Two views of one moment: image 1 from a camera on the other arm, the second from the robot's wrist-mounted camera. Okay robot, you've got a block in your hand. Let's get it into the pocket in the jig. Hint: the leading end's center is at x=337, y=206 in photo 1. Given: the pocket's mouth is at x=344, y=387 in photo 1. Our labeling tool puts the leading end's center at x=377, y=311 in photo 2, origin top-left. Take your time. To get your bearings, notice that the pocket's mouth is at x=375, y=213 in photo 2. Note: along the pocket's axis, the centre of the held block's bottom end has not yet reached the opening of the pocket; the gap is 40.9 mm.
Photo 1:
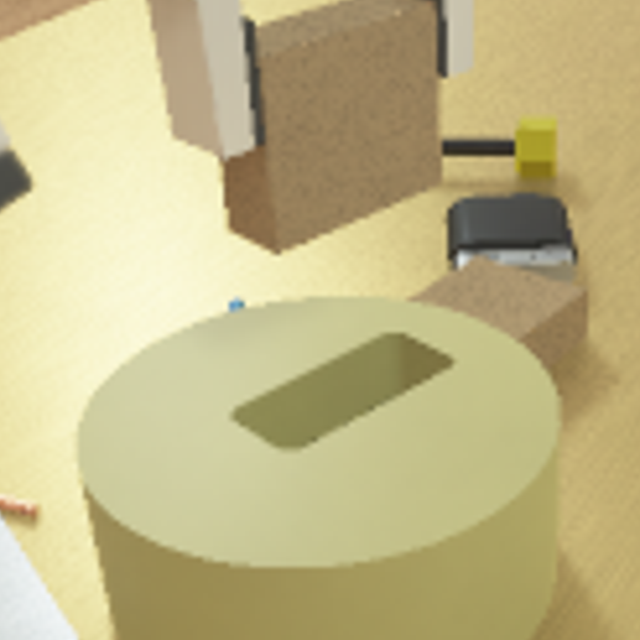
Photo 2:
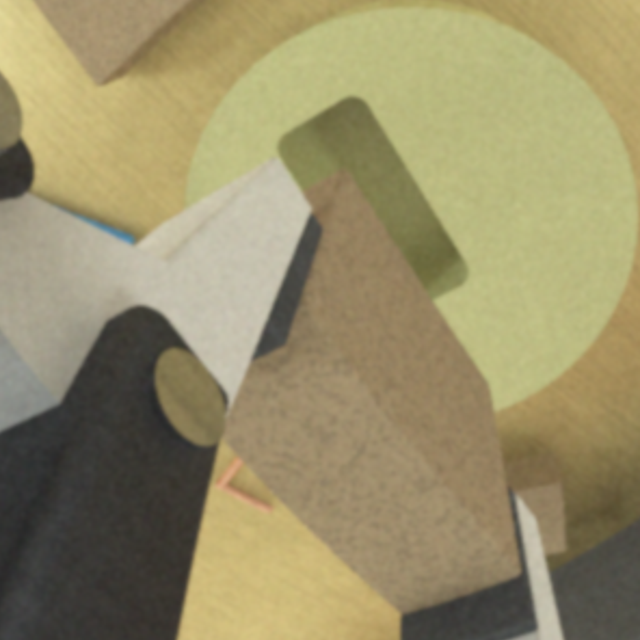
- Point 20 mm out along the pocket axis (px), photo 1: x=338, y=300
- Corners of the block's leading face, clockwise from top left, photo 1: x=225, y=231, x=390, y=163, x=444, y=183, x=277, y=256
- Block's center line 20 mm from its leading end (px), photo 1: x=330, y=105
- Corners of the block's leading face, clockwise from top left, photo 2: x=251, y=220, x=345, y=166, x=491, y=387, x=404, y=426
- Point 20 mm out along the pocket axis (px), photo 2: x=369, y=255
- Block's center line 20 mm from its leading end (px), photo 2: x=369, y=396
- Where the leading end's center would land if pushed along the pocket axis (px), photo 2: x=387, y=208
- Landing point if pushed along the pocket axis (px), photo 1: x=352, y=393
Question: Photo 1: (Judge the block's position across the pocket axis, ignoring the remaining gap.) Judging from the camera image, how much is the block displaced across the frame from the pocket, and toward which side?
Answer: 1.3 mm toward the right
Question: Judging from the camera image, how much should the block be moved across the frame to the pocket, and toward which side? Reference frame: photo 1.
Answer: 1.3 mm toward the left
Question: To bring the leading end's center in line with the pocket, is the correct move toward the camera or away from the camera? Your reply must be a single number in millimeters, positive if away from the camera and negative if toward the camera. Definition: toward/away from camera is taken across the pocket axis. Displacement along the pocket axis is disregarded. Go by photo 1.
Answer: 2.2
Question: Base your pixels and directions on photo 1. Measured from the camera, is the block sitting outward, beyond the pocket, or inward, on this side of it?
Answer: Inward
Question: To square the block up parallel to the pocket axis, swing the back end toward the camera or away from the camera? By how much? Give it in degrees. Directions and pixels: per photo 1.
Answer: 0 degrees
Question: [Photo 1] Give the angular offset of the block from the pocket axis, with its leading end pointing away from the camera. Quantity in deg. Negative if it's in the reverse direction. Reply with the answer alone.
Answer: 0
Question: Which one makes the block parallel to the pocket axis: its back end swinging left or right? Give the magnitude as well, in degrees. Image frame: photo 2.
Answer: 0 degrees
